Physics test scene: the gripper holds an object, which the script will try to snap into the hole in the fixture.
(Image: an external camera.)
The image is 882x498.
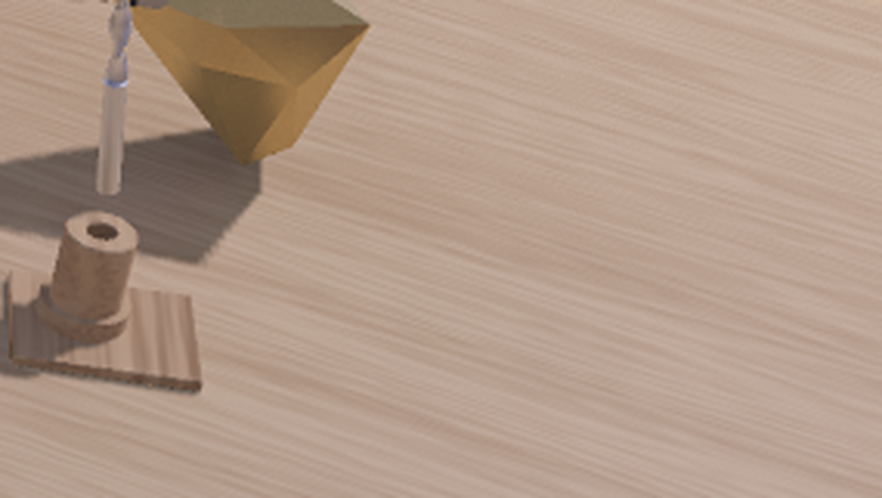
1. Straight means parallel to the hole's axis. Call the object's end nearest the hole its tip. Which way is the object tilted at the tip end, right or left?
Right
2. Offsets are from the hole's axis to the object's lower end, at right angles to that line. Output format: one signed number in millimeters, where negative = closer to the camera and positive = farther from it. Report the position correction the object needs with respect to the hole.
-13.4
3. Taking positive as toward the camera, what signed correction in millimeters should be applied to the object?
+13.4 mm
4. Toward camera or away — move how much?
13.4 mm toward the camera.
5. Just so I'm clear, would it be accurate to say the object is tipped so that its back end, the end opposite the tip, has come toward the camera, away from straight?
Yes
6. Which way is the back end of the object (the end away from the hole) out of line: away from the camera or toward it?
Toward it
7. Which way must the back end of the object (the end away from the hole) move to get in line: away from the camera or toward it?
Away from the camera
